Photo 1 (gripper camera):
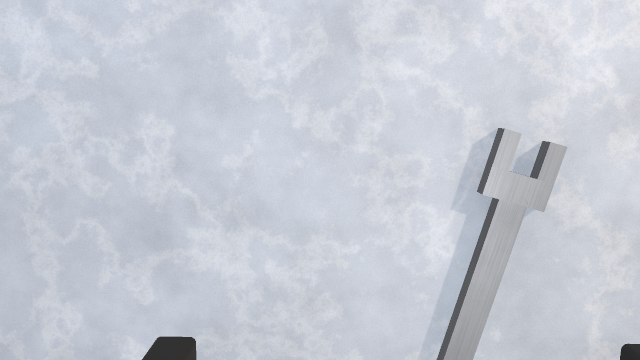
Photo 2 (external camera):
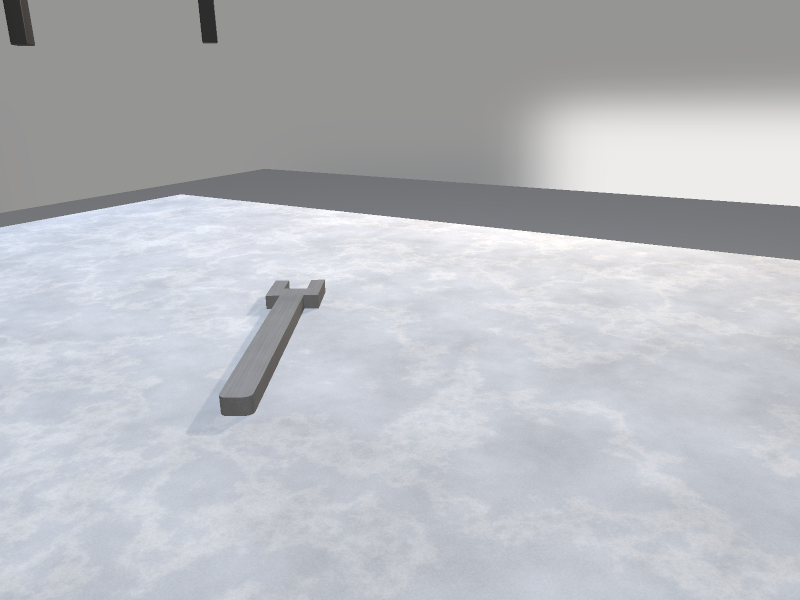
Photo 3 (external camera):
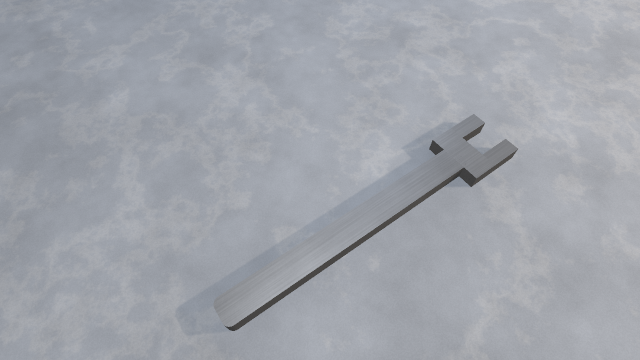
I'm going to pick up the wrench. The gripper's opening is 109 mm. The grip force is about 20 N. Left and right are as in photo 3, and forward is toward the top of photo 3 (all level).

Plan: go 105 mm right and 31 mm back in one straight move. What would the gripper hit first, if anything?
Nothing
